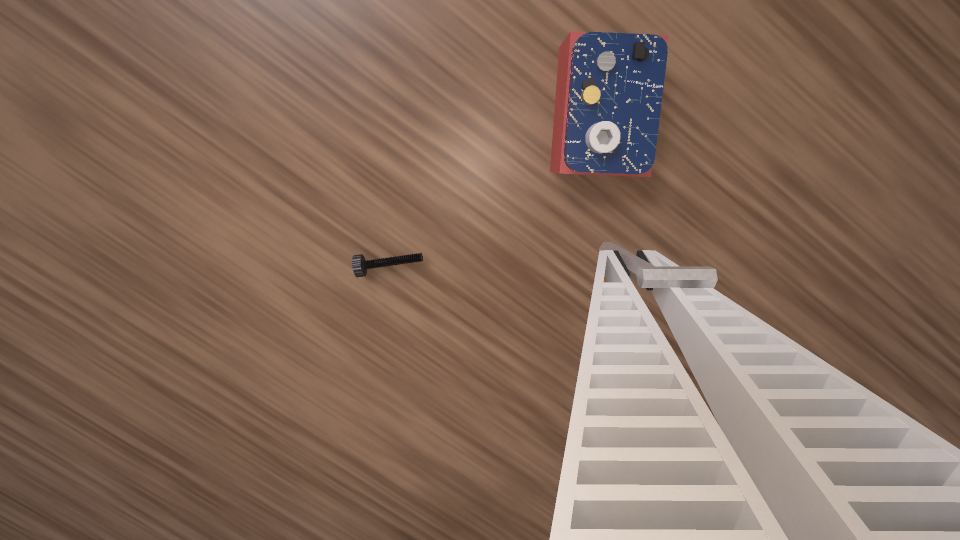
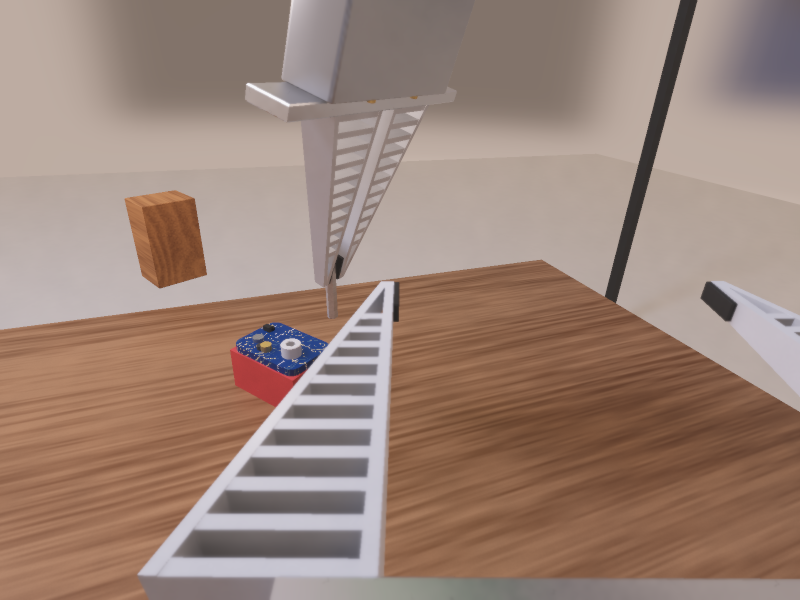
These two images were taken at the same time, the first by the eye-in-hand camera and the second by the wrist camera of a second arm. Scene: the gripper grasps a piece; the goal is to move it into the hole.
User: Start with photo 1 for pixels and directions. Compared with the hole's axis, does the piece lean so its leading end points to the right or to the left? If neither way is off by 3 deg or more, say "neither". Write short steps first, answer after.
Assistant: Leading end at [606, 249]
30 mm back along its center line: [632, 265]
If it were straight, that would be at [632, 267]
The difference has a component of 0.6 px to the left
At about 3.27 px/mm, that's 0.6 / 3.27 = 0.2 mm
Its back end leans asin(0.2 / 30) = 0° that way
Answer: neither
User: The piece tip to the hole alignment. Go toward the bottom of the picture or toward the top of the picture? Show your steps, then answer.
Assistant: Leading end at [606, 249], hole at [605, 137]
Gap along the axis ≈ 35.6 mm
Pushed straight in, it lands at [585, 234]
Its miss has a component of 97.1 px toward the bottom of the picture
Scale that way ≈ 2.35 px/mm
Offset = 97.1 / 2.35 = 41.3 mm
Answer: Up
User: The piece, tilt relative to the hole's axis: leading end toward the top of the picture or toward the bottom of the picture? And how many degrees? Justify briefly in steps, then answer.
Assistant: Leading end at [606, 249]
30 mm back along its center line: [632, 265]
If it were straight, that would be at [632, 267]
The difference has a component of 2.2 px toward the top of the picture
At about 3.19 px/mm, that's 2.2 / 3.19 = 0.7 mm
Its back end leans asin(0.7 / 30) = 1° that way, so its leading end points toward the bottom of the picture
Answer: 1 deg down
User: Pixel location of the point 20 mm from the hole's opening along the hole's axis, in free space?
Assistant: [618, 134]
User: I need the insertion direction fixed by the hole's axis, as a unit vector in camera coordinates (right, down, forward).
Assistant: [0.01, -0.23, 0.97]
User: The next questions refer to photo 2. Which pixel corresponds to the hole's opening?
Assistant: [290, 343]
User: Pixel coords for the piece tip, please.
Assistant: [332, 317]
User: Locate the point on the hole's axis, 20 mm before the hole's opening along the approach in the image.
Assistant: [288, 316]
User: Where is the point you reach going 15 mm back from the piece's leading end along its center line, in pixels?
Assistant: [331, 293]
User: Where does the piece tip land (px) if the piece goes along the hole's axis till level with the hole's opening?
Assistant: [334, 368]
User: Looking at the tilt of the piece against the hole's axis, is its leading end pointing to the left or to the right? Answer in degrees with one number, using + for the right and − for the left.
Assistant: 1
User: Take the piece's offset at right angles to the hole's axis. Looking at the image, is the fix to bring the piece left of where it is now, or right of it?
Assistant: The fix is to bring it left.
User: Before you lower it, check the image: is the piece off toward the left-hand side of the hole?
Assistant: No
